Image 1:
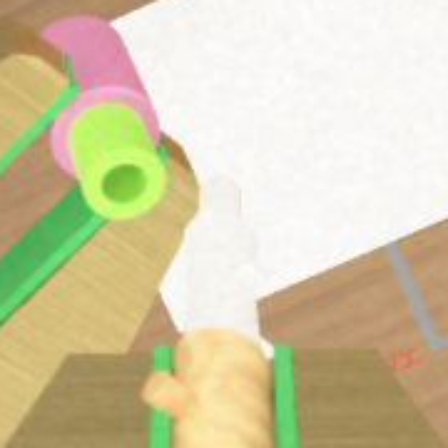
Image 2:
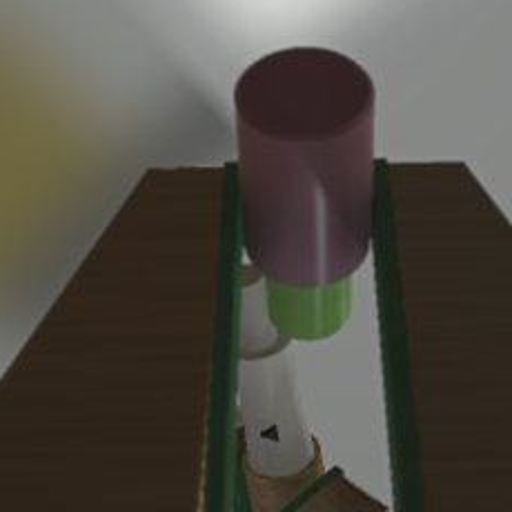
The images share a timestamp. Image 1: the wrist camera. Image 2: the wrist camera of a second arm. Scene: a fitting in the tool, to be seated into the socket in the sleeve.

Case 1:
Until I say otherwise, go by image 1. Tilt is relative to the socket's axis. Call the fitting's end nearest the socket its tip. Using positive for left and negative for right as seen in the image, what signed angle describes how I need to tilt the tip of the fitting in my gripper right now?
15°
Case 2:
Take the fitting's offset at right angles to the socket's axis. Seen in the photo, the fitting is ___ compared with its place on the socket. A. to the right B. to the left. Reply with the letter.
A
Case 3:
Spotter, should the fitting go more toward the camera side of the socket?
Yes
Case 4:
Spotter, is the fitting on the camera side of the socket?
No
